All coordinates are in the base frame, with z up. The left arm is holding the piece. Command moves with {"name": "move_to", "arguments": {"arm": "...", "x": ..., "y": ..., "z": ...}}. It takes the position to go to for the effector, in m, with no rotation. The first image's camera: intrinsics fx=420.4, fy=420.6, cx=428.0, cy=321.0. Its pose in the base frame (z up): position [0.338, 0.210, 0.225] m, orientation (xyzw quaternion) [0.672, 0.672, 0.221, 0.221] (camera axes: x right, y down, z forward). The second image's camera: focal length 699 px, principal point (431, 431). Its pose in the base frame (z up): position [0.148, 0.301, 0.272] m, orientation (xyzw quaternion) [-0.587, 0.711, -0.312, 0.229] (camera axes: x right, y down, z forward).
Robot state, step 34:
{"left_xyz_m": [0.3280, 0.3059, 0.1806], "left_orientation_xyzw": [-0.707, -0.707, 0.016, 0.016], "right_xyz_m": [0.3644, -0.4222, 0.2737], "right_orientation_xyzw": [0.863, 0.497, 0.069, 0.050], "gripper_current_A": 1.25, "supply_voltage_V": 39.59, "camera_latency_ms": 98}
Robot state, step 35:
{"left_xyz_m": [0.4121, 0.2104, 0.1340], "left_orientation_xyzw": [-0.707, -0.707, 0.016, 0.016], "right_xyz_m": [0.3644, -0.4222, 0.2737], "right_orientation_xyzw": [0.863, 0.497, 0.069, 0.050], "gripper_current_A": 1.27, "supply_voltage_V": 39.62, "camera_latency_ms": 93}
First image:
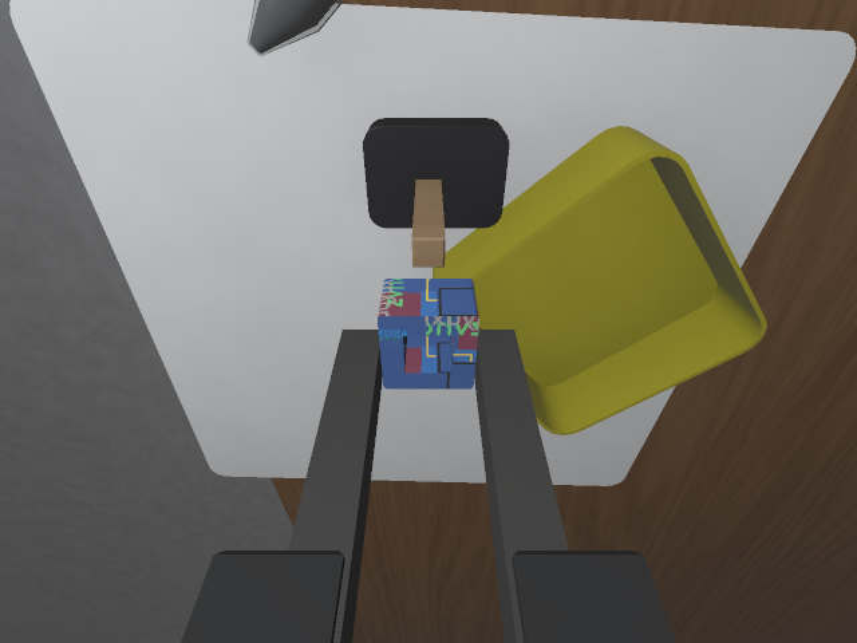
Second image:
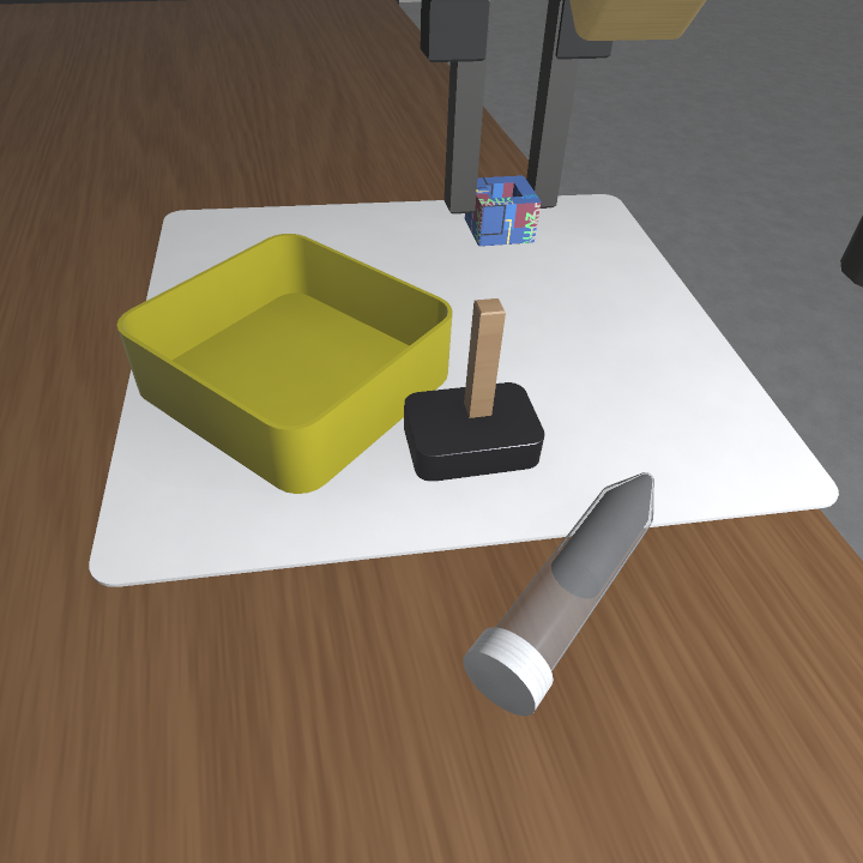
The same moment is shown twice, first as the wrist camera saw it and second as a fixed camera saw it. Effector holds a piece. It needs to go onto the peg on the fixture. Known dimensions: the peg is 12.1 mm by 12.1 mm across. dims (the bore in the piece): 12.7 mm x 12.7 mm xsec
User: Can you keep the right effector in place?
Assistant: {"name": "move_to", "arguments": {"arm": "right", "x": 0.3644, "y": -0.4222, "z": 0.2737}}

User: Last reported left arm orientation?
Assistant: [-0.707, -0.707, 0.016, 0.016]

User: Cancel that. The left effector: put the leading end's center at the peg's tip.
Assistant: {"name": "move_to", "arguments": {"arm": "left", "x": 0.4122, "y": 0.2104, "z": 0.0955}}
